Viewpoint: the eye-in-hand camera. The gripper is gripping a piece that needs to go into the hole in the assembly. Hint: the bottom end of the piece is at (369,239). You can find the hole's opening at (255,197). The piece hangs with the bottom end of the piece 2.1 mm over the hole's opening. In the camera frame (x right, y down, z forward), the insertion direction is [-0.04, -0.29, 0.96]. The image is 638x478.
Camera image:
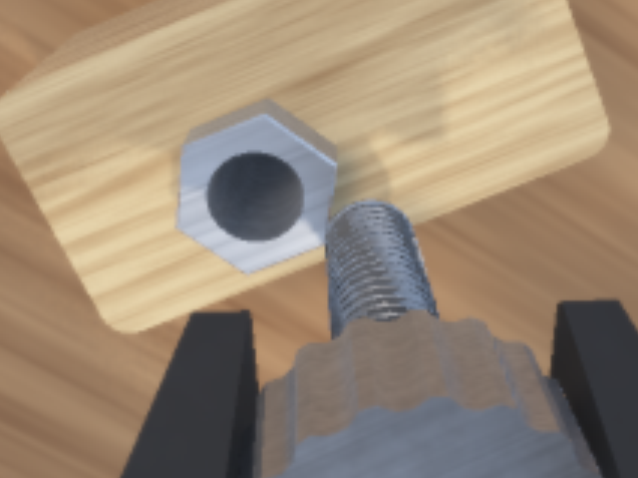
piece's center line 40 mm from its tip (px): (404,439)
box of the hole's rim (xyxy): [206, 152, 304, 242]
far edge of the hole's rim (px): (254,242)
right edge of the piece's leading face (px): (413,240)
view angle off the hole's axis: 24°
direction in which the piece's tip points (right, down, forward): [-0.08, -0.29, 0.95]
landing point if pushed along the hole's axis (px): (369,232)
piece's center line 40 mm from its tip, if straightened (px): (387,440)
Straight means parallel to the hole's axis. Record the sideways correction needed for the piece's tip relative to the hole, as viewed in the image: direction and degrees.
Right, 2°
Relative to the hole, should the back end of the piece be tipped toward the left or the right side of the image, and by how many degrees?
Toward the left side, 2 degrees
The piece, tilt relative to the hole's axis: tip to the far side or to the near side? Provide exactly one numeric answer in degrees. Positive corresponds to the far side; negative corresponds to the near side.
0
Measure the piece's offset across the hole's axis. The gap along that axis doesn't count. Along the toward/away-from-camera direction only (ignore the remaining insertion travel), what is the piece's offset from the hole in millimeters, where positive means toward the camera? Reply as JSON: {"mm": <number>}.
{"mm": -4.3}
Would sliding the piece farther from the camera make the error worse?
Yes
